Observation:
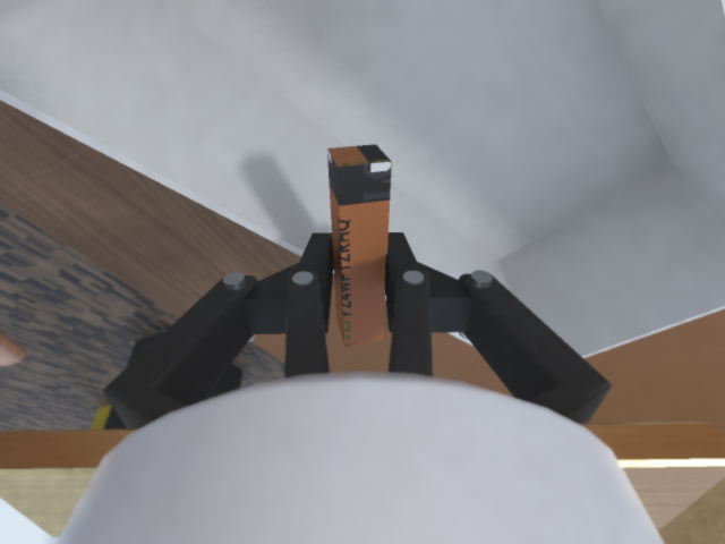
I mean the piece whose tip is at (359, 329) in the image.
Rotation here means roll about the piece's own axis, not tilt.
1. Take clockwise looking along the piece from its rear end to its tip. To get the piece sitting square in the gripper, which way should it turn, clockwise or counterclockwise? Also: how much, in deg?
14 degrees clockwise
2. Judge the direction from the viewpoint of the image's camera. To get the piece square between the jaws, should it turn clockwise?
Yes
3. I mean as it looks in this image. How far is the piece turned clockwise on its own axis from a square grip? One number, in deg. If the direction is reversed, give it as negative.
-14
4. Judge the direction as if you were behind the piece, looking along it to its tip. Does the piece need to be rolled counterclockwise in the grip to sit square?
No
